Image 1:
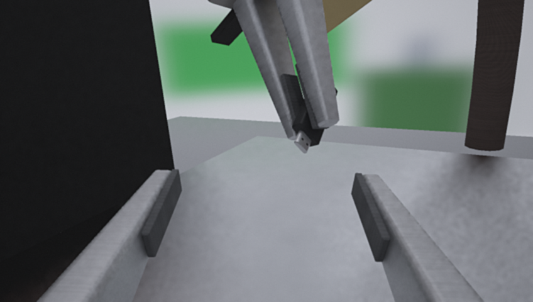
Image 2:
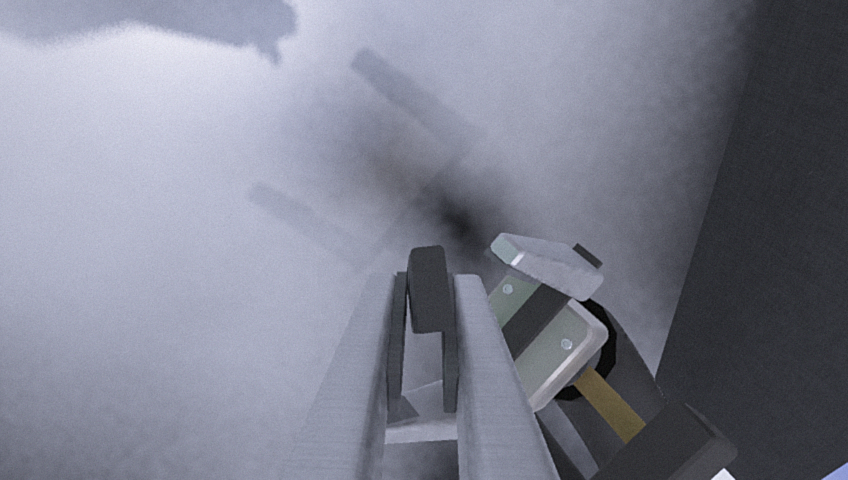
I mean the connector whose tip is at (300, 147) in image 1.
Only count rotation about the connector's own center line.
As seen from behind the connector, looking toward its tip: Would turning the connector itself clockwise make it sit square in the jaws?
yes

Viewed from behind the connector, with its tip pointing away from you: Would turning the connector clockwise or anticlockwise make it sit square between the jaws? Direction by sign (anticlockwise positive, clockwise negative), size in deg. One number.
-8

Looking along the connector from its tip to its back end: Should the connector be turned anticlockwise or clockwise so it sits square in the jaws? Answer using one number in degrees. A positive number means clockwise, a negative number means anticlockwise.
-8
